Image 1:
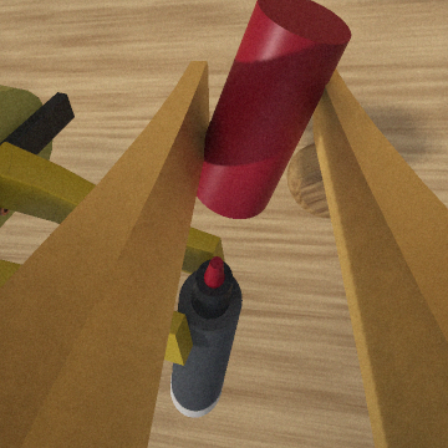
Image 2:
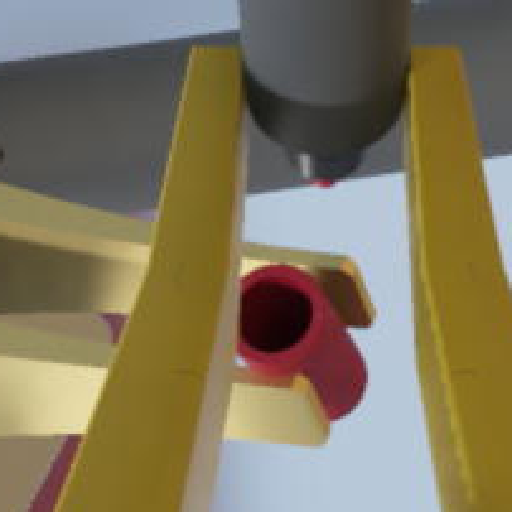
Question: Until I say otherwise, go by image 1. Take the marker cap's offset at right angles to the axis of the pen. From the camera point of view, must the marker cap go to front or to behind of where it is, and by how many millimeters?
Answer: To behind, 7.6 mm

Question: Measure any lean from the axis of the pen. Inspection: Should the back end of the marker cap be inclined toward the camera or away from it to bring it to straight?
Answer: The back end should be inclined 8.3° toward the camera.

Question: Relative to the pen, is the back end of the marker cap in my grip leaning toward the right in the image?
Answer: Yes

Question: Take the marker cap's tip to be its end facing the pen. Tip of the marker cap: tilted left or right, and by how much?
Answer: Left by 11.0°
